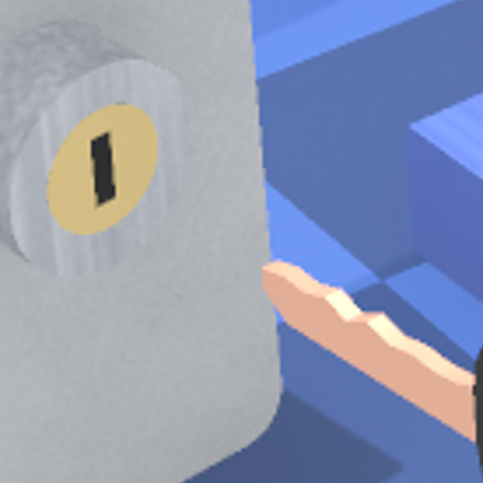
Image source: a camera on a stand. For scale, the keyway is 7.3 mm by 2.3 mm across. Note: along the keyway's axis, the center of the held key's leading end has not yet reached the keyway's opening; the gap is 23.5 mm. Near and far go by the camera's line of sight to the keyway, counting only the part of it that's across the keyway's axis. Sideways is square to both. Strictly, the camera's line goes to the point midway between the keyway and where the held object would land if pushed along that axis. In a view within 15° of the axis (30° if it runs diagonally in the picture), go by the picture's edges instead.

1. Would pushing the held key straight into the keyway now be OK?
Yes. It's lined up and straight, so slide it straight in.
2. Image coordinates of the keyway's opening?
[102, 169]
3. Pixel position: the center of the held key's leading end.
[270, 273]
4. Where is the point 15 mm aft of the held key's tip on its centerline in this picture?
[381, 343]
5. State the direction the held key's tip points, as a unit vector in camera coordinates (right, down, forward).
[-0.60, -0.39, 0.70]
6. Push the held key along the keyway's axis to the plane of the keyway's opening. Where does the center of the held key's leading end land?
[102, 169]
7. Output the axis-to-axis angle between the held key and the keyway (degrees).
0.0°
